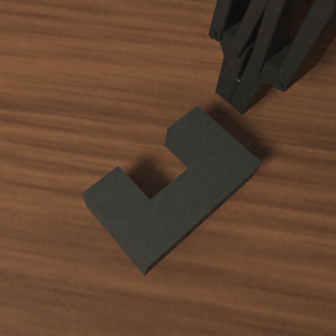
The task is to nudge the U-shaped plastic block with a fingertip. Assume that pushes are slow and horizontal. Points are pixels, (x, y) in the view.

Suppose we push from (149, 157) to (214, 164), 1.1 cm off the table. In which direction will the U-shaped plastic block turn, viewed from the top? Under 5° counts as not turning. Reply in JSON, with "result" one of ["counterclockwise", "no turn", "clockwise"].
{"result": "clockwise"}

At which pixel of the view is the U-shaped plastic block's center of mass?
(176, 189)
